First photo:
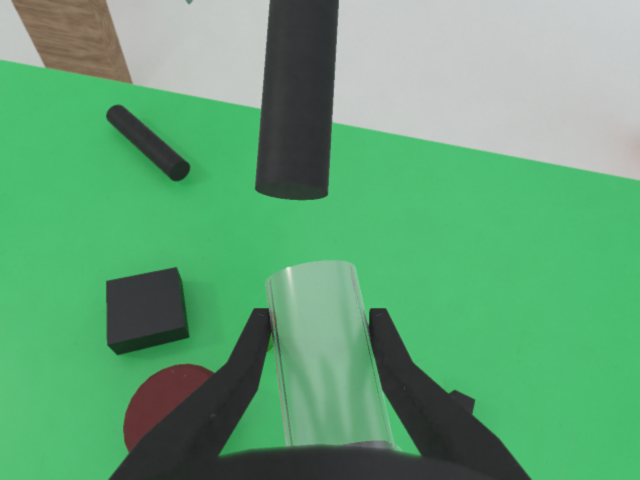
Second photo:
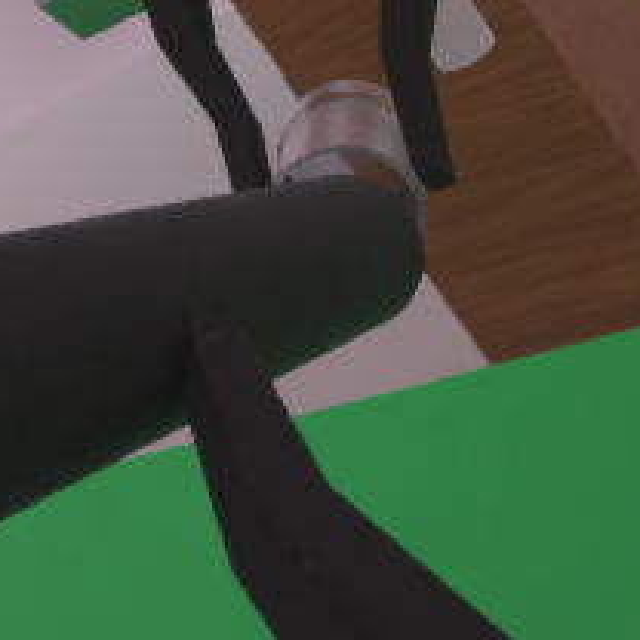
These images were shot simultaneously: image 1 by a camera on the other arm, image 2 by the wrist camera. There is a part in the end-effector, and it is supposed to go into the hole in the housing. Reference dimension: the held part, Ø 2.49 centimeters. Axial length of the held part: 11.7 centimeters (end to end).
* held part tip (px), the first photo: [291, 192]

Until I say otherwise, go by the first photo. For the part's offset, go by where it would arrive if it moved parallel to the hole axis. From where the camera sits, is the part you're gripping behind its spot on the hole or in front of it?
In front

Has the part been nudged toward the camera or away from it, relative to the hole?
Toward it

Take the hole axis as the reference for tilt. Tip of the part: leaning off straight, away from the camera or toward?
Away

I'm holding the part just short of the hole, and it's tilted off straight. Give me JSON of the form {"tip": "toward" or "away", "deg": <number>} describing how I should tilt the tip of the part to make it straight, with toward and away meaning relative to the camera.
{"tip": "toward", "deg": 15.2}
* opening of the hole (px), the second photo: [345, 221]
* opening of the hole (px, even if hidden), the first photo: [310, 276]
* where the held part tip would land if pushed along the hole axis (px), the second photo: [347, 205]
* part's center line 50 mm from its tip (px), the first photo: [301, 54]
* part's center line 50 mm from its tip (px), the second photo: [208, 297]
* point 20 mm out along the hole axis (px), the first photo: [301, 220]

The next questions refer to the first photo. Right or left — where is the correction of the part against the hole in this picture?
Right
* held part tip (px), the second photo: [344, 252]
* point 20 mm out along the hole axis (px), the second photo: [343, 253]
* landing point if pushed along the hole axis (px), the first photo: [305, 275]

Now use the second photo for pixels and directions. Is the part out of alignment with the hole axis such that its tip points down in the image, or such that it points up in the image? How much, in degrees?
down, 7.5 degrees

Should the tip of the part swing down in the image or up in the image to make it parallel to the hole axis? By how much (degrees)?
up, 7.5 degrees
